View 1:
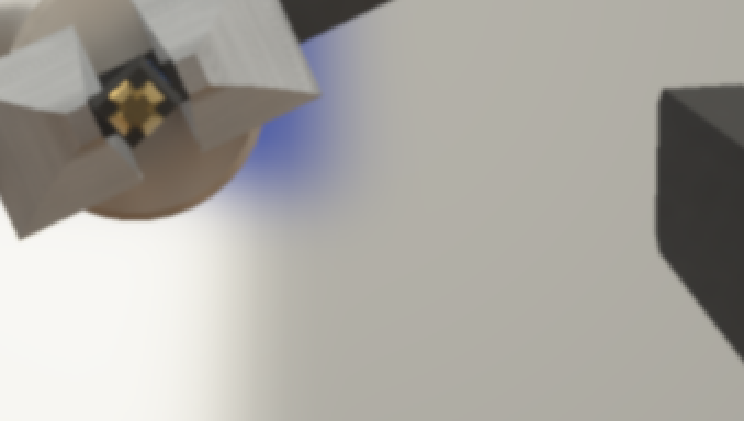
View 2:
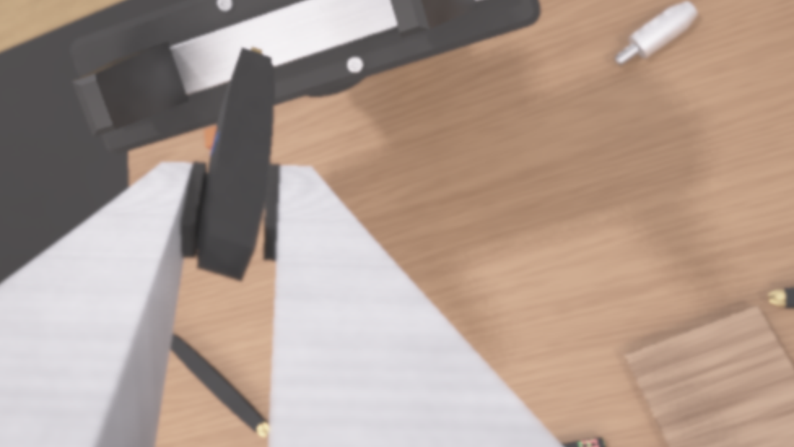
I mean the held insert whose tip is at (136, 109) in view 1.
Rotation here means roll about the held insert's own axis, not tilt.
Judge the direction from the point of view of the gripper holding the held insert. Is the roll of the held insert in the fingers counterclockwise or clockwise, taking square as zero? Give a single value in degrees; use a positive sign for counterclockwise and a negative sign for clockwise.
-19
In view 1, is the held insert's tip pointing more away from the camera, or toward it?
Toward
